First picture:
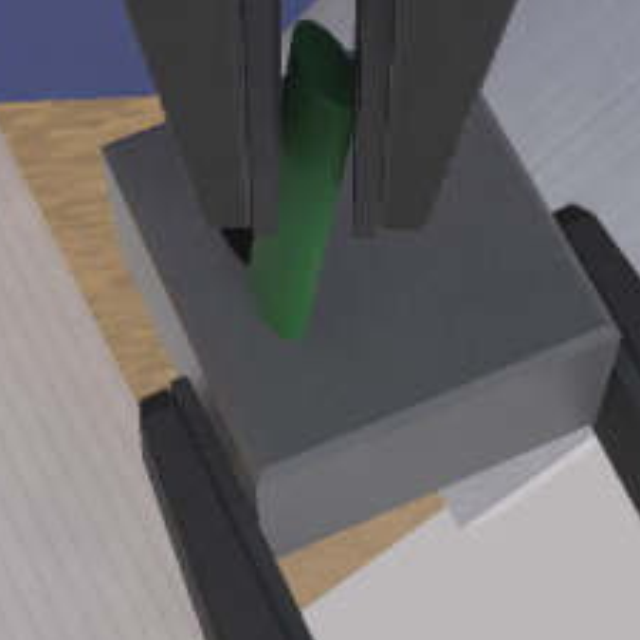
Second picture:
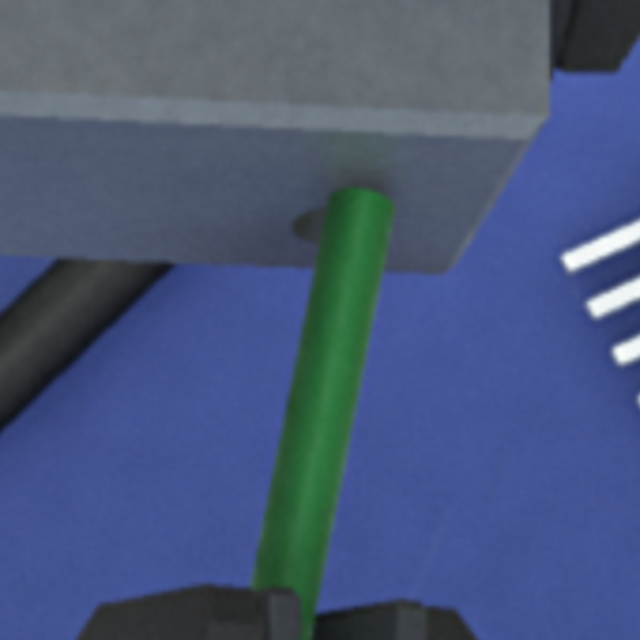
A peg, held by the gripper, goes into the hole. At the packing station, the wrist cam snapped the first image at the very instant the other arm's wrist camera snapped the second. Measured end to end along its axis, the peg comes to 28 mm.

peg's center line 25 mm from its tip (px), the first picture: (320, 94)
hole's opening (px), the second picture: (334, 226)
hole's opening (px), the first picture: (247, 223)
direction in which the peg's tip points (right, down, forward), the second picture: [0.21, -0.95, 0.25]
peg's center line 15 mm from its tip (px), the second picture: (300, 510)
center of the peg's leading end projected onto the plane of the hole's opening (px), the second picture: (361, 193)
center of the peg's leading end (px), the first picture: (276, 300)
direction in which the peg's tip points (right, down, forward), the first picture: [-0.10, 0.60, 0.79]
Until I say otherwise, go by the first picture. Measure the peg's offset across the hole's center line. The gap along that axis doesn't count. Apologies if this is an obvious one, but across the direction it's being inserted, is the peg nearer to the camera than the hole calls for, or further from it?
nearer
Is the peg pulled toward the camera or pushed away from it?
pulled
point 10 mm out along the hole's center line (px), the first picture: (243, 159)
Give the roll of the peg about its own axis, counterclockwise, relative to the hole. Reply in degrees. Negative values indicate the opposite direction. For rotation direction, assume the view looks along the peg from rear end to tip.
0
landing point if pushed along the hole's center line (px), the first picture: (276, 303)
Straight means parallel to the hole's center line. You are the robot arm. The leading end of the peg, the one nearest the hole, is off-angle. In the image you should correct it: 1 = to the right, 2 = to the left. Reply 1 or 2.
1
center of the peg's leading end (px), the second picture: (361, 204)
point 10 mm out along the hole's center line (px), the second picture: (330, 421)
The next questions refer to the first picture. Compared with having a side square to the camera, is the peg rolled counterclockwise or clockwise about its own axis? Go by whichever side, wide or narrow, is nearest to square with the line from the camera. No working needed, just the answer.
counterclockwise
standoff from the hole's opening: 0.5 mm
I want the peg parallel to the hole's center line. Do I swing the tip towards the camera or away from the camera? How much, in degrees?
away, 7 degrees
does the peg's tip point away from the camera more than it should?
no
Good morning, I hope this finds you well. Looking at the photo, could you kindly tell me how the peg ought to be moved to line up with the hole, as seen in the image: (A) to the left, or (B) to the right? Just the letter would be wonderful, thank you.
A
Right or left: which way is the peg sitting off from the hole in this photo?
right
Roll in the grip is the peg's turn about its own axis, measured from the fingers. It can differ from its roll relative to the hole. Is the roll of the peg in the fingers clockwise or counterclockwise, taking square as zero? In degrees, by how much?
counterclockwise, 26 degrees
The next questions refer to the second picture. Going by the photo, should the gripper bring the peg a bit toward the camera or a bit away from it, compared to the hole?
A bit away from the camera, 7.0 mm.
